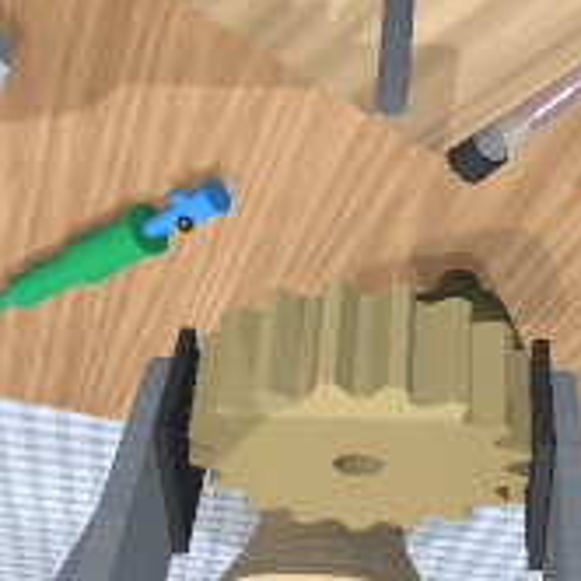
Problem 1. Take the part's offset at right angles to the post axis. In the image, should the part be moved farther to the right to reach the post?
Yes
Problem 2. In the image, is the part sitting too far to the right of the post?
No
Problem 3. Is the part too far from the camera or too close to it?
Too close to the camera, by 4.5 mm.
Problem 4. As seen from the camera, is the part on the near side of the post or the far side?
near
